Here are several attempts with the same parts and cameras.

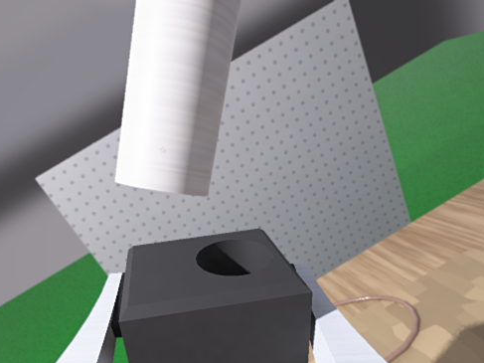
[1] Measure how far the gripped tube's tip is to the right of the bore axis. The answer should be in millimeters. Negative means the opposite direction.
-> -15.7
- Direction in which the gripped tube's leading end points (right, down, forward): [-0.16, 0.97, 0.18]

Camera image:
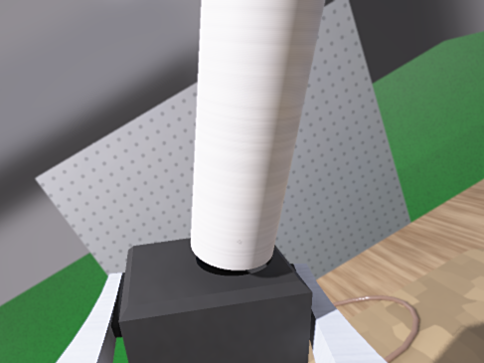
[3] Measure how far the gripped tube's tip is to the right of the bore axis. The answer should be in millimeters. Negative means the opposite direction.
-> -0.3
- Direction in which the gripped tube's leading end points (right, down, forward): [-0.04, 0.84, 0.54]

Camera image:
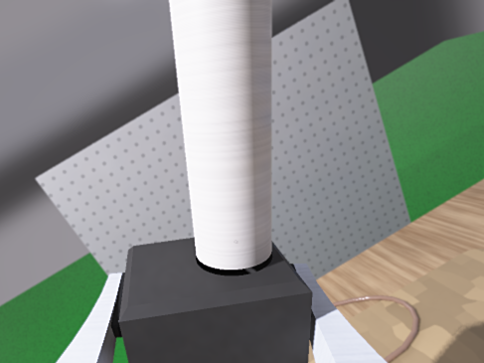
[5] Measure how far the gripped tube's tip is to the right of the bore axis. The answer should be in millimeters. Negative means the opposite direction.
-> 0.0
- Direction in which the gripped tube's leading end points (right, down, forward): [0.10, 0.90, 0.42]

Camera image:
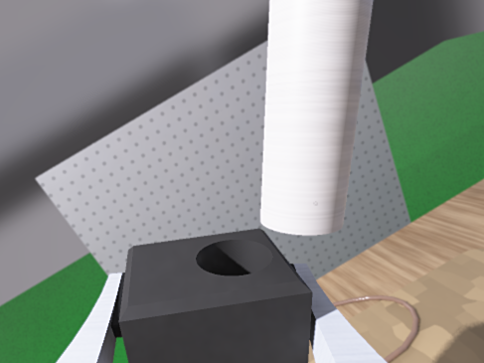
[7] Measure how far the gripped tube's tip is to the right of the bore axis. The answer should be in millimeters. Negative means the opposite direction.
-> 17.5
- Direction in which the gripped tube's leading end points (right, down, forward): [0.03, 0.93, 0.35]

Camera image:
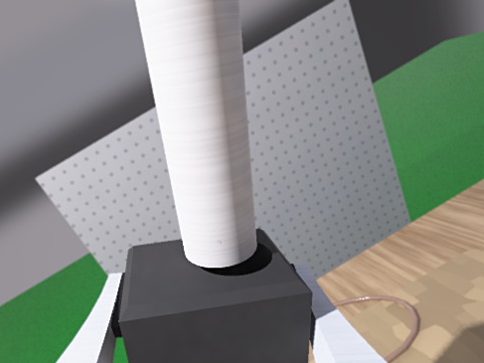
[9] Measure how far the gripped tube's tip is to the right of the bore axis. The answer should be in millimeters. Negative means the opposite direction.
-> -3.5
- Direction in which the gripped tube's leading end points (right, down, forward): [0.15, 0.86, 0.48]

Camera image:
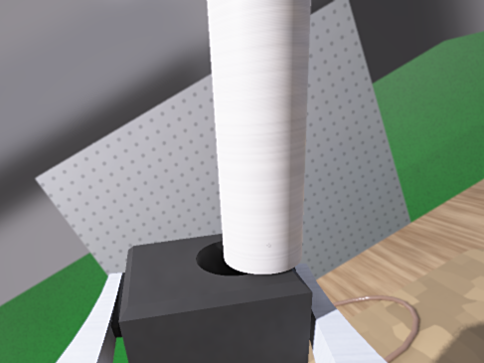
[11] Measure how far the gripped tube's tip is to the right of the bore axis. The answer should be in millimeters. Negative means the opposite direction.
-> 7.6
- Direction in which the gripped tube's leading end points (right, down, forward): [0.09, 0.92, 0.39]

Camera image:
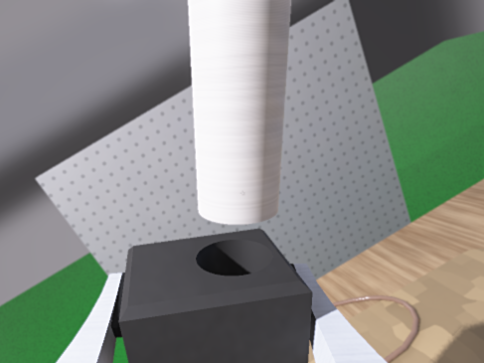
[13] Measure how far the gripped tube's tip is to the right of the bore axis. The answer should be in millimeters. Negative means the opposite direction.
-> 1.7
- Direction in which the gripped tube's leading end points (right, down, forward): [0.05, 0.90, 0.44]

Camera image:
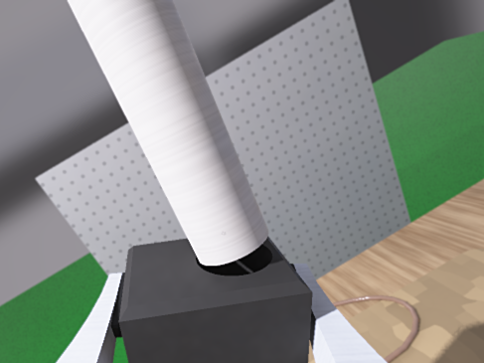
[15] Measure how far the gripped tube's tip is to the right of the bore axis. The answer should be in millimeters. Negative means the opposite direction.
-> 0.0
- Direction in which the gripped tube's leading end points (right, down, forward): [0.42, 0.85, 0.31]
